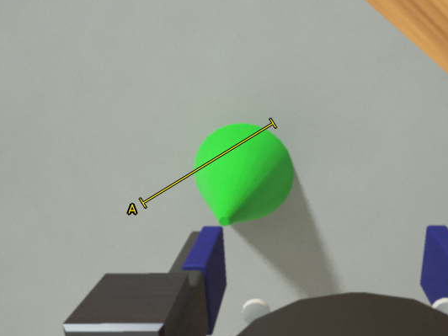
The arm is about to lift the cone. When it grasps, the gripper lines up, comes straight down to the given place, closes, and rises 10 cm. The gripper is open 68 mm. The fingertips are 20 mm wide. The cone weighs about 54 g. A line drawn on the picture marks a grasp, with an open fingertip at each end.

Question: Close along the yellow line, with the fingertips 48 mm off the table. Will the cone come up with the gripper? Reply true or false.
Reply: false
